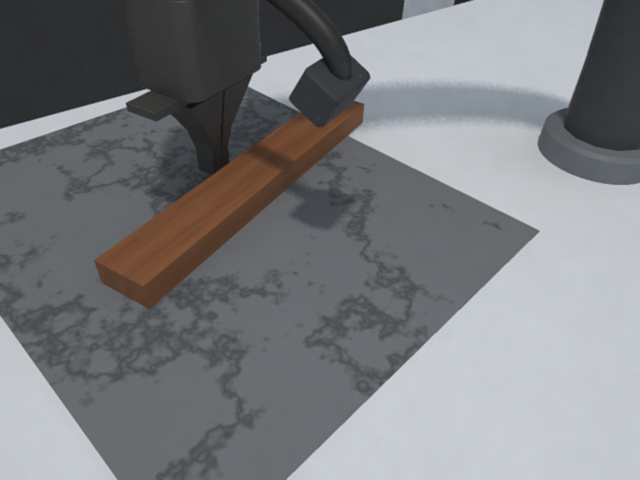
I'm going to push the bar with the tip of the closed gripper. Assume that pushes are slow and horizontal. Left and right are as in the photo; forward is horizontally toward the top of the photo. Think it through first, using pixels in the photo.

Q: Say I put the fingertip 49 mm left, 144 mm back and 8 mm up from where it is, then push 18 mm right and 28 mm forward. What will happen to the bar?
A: Center of mass: (259, 175)
Path: (69, 307) to (122, 269)
The line of the push goes through the center of mass.
That leaves almost no lever to turn it.
Answer: It slides along with almost no turn.
